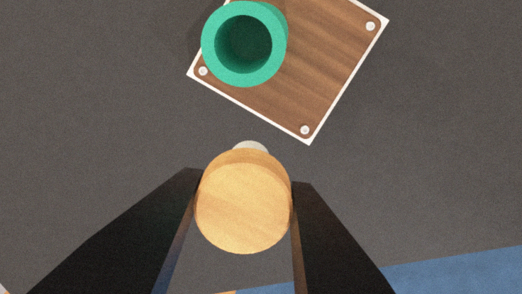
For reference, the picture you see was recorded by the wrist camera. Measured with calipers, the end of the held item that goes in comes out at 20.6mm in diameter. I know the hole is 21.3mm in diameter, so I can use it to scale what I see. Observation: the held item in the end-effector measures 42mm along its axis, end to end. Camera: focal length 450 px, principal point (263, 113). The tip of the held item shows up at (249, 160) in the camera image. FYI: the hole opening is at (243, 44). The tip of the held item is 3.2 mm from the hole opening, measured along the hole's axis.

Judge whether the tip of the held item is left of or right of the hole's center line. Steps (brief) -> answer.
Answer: Leading end at (249, 160), hole at (243, 44)
Gap along the axis ≈ 3.2 mm
Pushed straight in, it lands at (250, 157)
Its miss has a component of 6.2 px right
Scale that way ≈ 2.66 px/mm
Offset = 6.2 / 2.66 = 2.3 mm
Answer: Right

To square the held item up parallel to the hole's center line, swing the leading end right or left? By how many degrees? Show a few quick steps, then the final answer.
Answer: Leading end at (249, 160)
30 mm back along its center line: (245, 193)
If it were straight, that would be at (240, 192)
The difference has a component of 4.6 px right
At about 3.17 px/mm, that's 4.6 / 3.17 = 1.5 mm
Its rear end leans asin(1.5 / 30) = 3° that way, so its leading end points left
Answer: Right, 3 deg

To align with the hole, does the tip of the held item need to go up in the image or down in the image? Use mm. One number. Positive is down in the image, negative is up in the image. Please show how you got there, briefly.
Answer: Leading end at (249, 160), hole at (243, 44)
Gap along the axis ≈ 3.2 mm
Pushed straight in, it lands at (250, 157)
Its miss has a component of 112.6 px down in the image
Scale that way ≈ 2.61 px/mm
Offset = 112.6 / 2.61 = 43.1 mm
Answer: -43.1

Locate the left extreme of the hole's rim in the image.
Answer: (214, 44)

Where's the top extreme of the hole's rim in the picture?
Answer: (242, 14)

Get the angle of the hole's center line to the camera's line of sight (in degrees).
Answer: 8 deg

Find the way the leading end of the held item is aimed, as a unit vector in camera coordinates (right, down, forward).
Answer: [0.01, -0.25, 0.97]

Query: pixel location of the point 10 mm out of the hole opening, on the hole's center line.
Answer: (239, 47)

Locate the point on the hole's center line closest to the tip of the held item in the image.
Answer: (242, 45)

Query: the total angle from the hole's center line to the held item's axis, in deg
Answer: 3 deg
